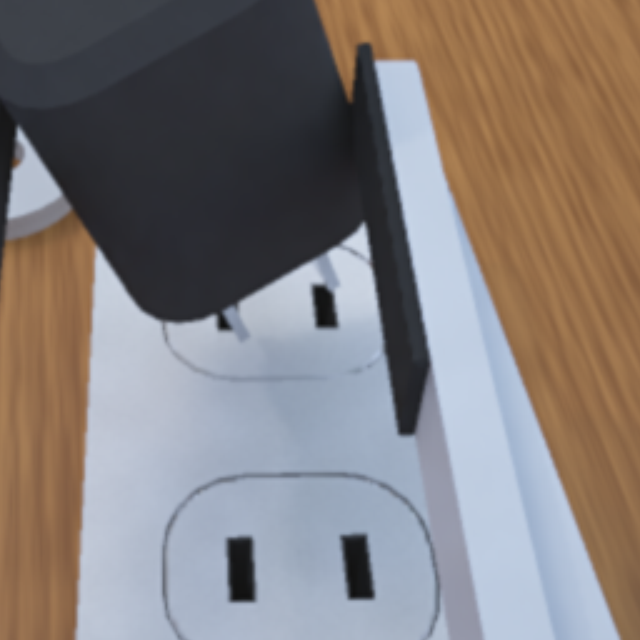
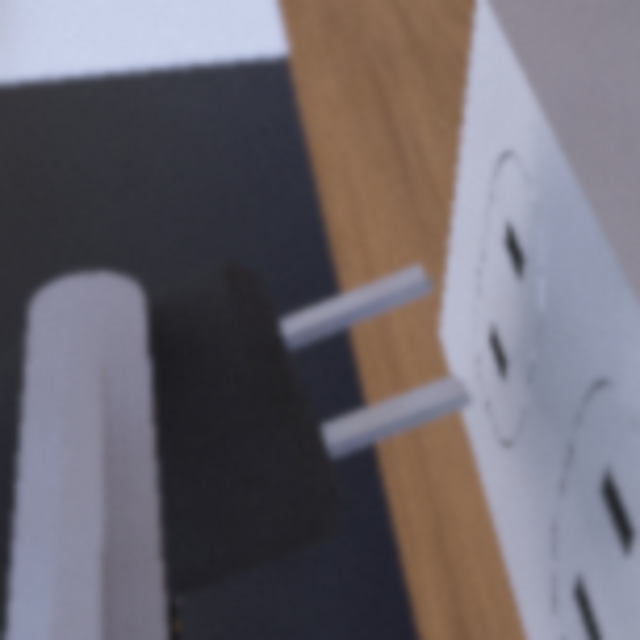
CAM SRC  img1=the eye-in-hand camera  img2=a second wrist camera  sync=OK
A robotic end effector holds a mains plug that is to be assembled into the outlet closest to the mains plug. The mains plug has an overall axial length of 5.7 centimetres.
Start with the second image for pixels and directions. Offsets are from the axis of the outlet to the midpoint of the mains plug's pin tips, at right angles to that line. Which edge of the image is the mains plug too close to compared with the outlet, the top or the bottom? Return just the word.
bottom

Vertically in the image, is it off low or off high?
Low

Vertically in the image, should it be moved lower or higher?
Higher

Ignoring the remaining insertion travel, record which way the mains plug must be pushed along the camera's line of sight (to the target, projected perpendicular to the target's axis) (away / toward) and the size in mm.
Away, 3.6 mm

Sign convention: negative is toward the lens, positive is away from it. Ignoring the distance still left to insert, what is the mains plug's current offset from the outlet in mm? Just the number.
-3.6

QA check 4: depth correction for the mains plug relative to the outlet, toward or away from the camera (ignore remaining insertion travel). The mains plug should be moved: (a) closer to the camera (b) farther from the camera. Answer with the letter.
b

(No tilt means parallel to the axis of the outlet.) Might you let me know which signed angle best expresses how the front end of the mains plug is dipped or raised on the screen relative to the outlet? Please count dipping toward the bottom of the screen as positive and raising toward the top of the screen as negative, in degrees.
-18°

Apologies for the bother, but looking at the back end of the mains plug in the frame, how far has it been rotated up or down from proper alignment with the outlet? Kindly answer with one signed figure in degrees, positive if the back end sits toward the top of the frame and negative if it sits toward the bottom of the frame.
-18°

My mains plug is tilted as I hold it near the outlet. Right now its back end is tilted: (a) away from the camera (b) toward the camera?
a

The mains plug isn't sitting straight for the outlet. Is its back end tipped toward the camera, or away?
Away
